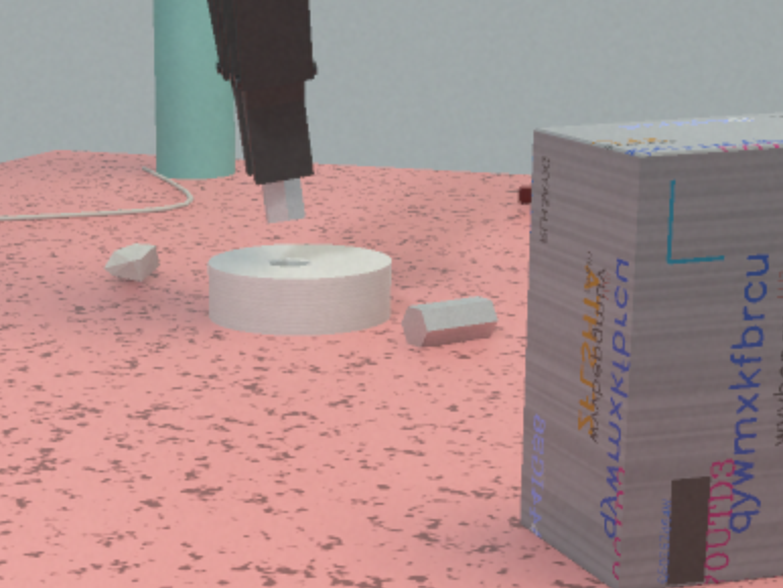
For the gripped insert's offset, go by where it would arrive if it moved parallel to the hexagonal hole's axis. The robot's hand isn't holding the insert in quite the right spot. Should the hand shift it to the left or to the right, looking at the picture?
It should shift it to the right.
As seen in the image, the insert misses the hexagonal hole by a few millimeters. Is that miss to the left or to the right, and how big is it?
To the left, 1.5 mm
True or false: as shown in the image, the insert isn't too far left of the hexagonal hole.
False
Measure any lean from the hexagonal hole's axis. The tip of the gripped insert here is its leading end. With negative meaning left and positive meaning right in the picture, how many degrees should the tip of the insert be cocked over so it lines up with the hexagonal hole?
-8°
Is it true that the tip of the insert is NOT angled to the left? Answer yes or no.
yes
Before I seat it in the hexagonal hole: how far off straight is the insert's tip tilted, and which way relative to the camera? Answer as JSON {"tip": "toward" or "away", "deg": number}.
{"tip": "toward", "deg": 9}
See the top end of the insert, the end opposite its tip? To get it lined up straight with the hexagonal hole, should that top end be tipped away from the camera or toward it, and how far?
Toward the camera, 9 degrees.
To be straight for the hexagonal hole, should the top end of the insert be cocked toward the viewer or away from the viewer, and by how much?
Toward the viewer, 9°
